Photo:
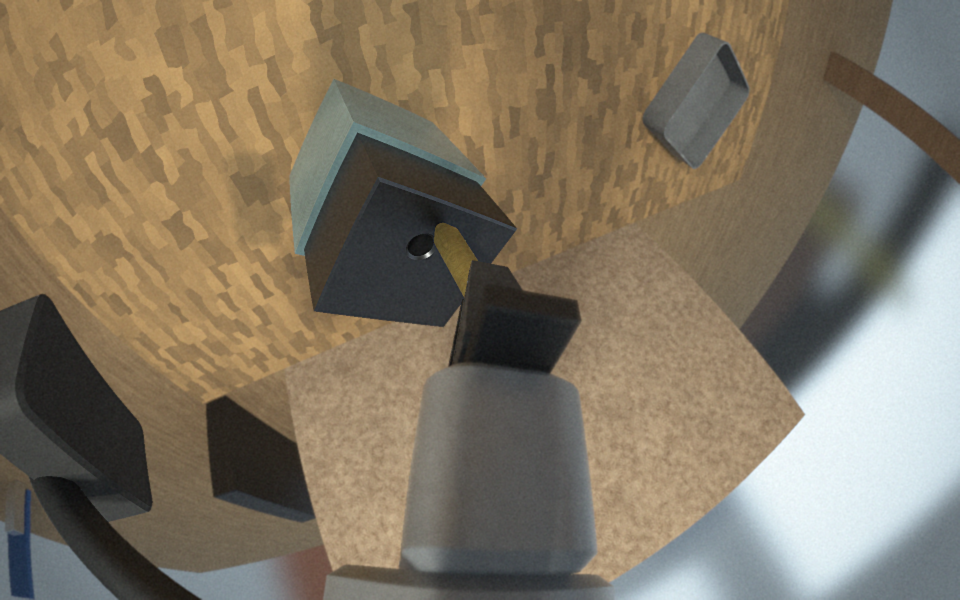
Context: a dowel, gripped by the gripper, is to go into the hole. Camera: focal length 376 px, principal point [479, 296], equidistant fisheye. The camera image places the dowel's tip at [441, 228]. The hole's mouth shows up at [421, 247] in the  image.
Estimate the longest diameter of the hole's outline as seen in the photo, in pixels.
28

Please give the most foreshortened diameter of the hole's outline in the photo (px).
20

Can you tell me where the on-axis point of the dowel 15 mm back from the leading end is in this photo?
[454, 250]

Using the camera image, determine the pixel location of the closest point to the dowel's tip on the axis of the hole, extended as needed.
[423, 249]

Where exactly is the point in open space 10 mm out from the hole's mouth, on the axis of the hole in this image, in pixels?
[429, 261]

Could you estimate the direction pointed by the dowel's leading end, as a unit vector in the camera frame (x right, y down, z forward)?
[-0.41, -0.70, 0.58]

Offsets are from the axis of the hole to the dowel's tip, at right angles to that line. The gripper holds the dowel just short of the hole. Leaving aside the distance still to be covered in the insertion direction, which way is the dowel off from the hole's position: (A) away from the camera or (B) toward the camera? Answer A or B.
B

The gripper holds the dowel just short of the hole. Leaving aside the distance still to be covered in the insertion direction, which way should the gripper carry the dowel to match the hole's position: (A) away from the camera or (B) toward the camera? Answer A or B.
A

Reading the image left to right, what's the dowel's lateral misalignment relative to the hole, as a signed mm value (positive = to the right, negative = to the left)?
+11.2 mm

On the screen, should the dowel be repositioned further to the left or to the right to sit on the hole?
It should be repositioned further to the left.

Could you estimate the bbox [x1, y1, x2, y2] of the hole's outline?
[408, 235, 434, 257]

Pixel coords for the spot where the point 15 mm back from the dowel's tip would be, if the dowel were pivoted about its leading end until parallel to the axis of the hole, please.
[454, 249]

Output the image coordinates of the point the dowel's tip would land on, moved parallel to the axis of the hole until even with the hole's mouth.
[439, 225]

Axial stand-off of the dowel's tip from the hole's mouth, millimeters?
2.1 mm
